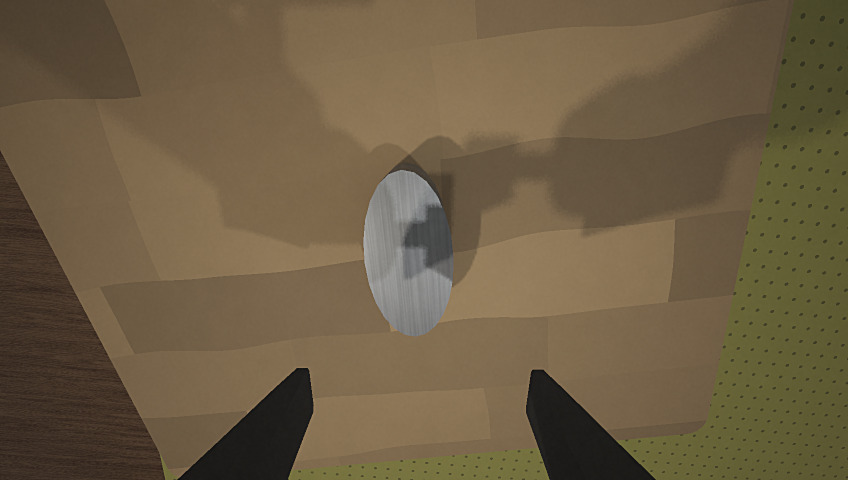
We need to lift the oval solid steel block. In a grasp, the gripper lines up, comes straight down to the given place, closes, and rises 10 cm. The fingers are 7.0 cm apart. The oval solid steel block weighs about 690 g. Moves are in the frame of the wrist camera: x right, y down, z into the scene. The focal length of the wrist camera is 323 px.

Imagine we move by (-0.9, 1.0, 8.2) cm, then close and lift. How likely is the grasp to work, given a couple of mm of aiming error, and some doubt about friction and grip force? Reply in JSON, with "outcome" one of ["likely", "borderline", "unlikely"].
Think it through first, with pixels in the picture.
Open fingertips: (346, 341) and (467, 342)
Their height above the table: 1.6 cm
Way in: clear.
Between the pads: nothing. They close 0.7 cm to the side of it.
Answer: {"outcome": "unlikely"}
